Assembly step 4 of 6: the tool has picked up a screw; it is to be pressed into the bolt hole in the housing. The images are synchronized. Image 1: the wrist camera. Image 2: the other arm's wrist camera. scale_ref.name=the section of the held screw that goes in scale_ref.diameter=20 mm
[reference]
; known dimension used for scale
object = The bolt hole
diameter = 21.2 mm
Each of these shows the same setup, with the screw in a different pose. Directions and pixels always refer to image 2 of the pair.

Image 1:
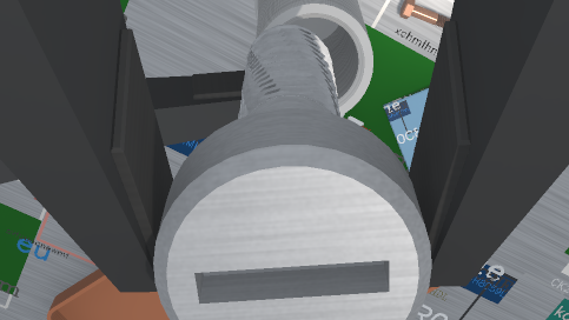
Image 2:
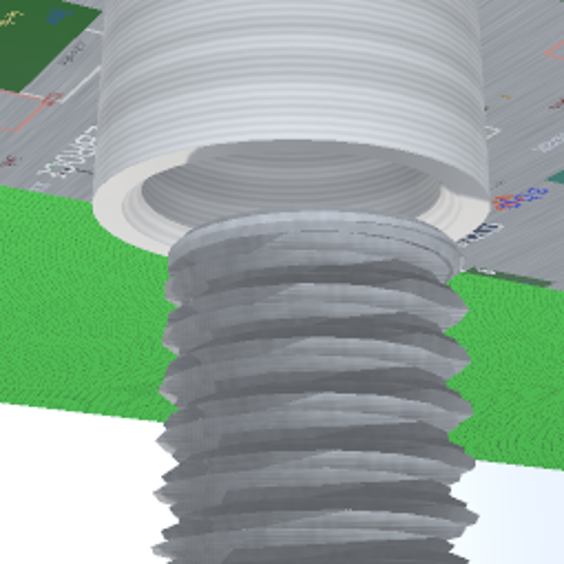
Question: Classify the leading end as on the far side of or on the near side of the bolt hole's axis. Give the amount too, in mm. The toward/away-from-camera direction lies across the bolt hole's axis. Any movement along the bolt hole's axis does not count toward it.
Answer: near side, 5.8 mm
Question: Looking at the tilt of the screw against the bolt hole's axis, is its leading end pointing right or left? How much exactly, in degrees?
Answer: 0°
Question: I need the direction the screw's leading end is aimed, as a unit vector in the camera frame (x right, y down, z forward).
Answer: [-0.01, -0.88, 0.47]

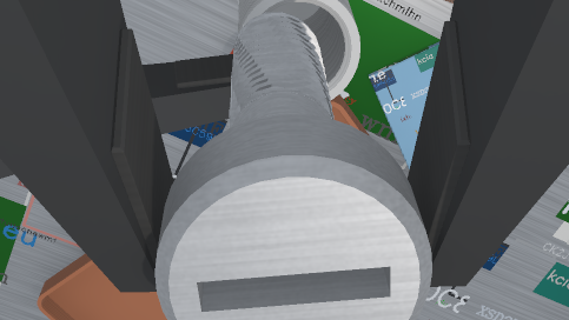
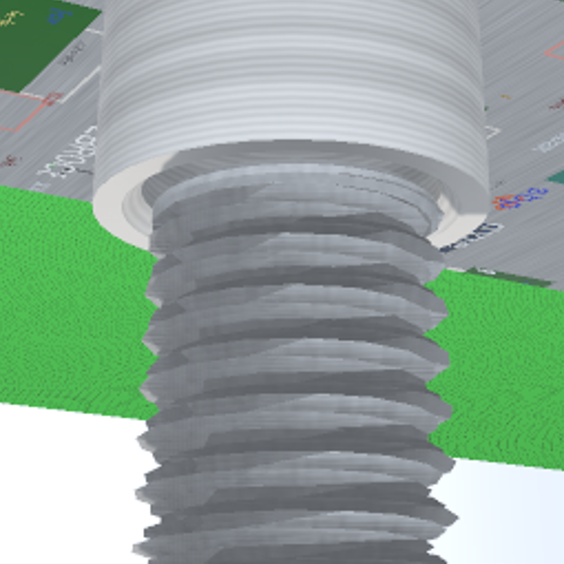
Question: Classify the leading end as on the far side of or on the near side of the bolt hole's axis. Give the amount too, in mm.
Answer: near side, 5.2 mm
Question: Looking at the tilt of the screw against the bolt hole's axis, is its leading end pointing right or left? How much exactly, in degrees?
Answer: 0°
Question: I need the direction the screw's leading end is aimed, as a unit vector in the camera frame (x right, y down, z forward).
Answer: [-0.01, -0.88, 0.47]
